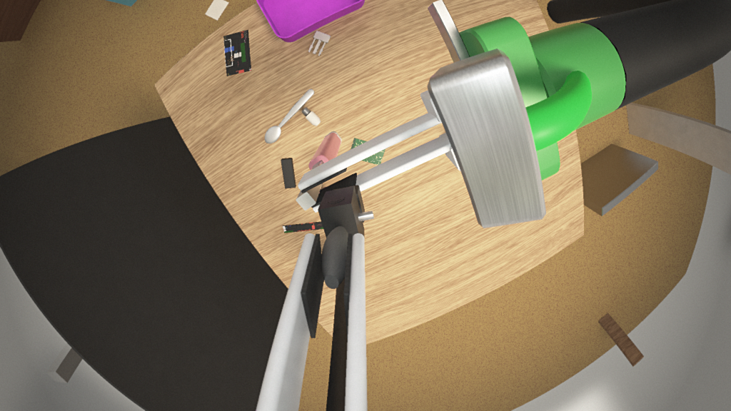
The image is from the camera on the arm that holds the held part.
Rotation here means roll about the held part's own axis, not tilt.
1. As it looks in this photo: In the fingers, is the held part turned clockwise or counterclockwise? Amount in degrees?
Counterclockwise, 12°
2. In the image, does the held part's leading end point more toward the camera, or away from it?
Away
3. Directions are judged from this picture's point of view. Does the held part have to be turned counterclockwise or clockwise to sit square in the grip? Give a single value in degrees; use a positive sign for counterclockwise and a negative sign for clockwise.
-12
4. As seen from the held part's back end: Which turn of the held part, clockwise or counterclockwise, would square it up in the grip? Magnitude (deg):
Clockwise, 12°
